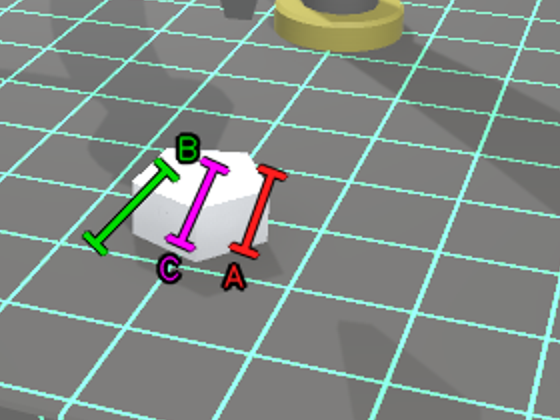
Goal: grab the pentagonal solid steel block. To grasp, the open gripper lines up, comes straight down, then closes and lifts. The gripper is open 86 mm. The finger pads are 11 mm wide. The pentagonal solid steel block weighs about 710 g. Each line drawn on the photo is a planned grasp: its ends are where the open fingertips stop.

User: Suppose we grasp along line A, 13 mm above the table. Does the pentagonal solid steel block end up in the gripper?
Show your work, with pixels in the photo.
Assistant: Open fingertips: (244, 250) and (272, 172)
Way in: clear.
The fingers overlap it by 17 mm from their tips.
They meet a corner or a slope.
That's too steep for friction to hold.
Answer: No.
